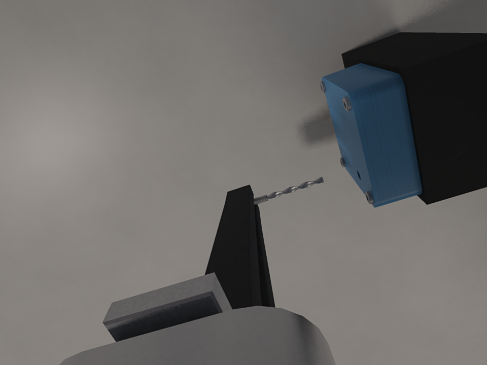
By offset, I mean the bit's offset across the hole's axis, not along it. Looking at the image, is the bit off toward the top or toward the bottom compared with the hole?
It's off toward the top of the image.

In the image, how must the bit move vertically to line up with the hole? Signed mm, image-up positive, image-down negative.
-3.4 mm

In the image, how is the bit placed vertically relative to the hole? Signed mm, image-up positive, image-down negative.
+3.4 mm
